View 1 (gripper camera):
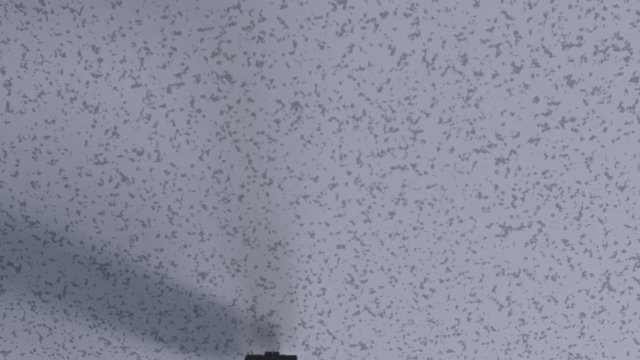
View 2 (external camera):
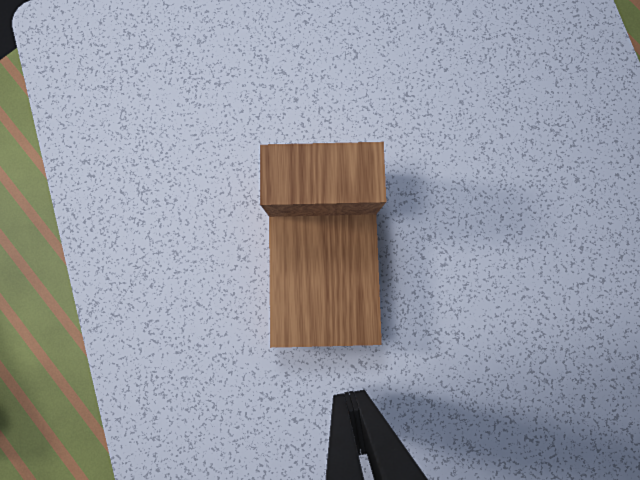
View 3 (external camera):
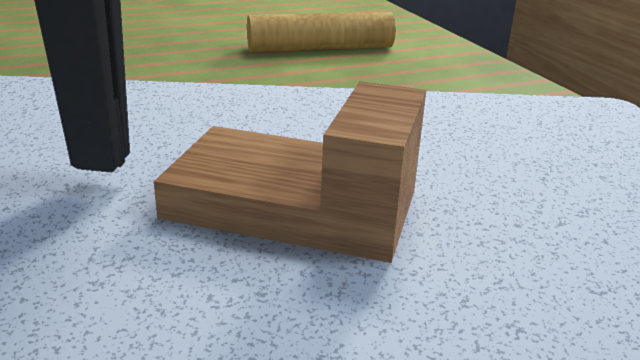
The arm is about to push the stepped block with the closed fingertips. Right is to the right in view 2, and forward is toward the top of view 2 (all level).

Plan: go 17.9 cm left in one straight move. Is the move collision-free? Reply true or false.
false
